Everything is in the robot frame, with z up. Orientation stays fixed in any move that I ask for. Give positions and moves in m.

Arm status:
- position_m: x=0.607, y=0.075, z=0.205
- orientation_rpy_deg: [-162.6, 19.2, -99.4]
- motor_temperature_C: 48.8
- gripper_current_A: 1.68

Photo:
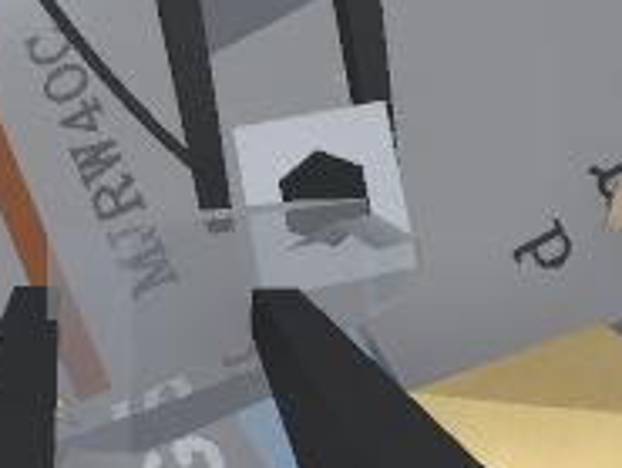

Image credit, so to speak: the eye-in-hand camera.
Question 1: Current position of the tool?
x=0.607, y=0.075, z=0.205
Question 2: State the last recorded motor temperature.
48.8 C
